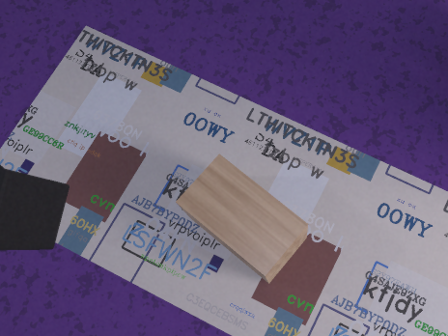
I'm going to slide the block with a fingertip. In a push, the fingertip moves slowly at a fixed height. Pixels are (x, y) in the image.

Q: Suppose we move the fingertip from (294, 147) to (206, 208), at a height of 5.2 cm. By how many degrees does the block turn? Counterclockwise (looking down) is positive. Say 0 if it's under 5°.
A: 46
